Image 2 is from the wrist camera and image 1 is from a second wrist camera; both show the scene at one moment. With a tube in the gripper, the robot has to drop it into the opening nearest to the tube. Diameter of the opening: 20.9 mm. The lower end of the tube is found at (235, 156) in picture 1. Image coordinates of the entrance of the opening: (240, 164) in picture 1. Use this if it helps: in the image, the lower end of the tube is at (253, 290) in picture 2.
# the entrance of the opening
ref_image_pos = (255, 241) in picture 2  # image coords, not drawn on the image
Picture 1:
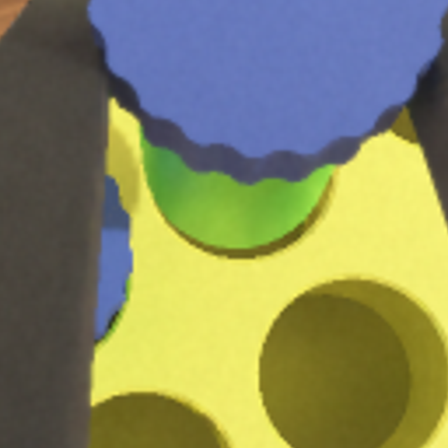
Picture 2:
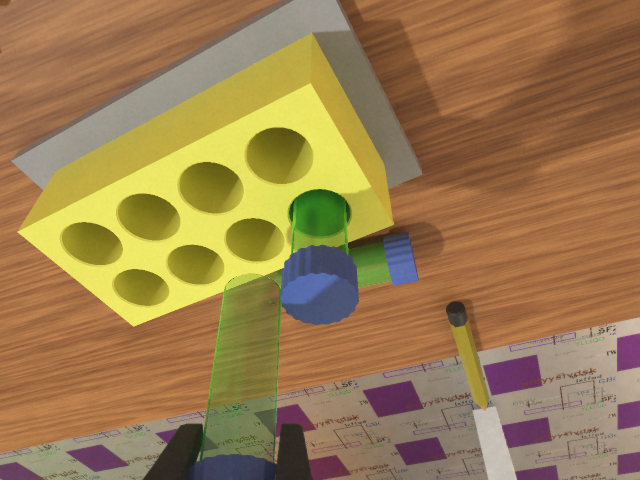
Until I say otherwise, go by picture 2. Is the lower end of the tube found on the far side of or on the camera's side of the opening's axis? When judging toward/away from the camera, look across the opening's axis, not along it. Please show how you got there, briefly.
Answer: Tip at (253, 290), opening at (255, 241)
Gap along the axis ≈ 25.8 mm
Pushed straight in, it lands at (259, 236)
Its miss has a component of 5.9 px towards the camera
Scale that way ≈ 2.09 px/mm
Offset = 5.9 / 2.09 = 2.8 mm
So: camera's side
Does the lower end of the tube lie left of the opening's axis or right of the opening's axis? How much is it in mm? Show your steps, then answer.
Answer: Tip at (253, 290), opening at (255, 241)
Gap along the axis ≈ 25.8 mm
Pushed straight in, it lands at (259, 236)
Its miss has a component of 3.9 px right
Scale that way ≈ 2.86 px/mm
Offset = 3.9 / 2.86 = 1.4 mm
So: right, 1.4 mm
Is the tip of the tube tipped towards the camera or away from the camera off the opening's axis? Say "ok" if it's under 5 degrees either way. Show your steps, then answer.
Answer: Tip at (253, 290)
50 mm back along its center line: (238, 444)
If it were straight, that would be at (234, 441)
The difference has a component of 2.6 px away from the camera
At about 1.96 px/mm, that's 2.6 / 1.96 = 1.3 mm
Its rear end leans asin(1.3 / 50) = 1° that way, so its tip points towards the camera
So: ok
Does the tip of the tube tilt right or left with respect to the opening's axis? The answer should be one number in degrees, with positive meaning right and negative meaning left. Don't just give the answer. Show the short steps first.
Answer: Tip at (253, 290)
50 mm back along its center line: (238, 444)
If it were straight, that would be at (234, 441)
The difference has a component of 5.0 px right
At about 4.07 px/mm, that's 5.0 / 4.07 = 1.2 mm
Its rear end leans asin(1.2 / 50) = 1° that way, so its tip points left
So: -1
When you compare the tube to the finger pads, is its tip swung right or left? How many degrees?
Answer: left, 1 degree
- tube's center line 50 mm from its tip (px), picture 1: (256, 43)
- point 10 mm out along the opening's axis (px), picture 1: (245, 152)
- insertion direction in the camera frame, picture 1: [0.00, 0.20, 0.98]
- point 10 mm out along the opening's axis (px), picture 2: (252, 261)
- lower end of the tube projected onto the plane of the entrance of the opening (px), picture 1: (223, 187)
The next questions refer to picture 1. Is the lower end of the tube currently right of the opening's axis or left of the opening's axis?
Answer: left
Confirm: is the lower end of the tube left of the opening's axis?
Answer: yes
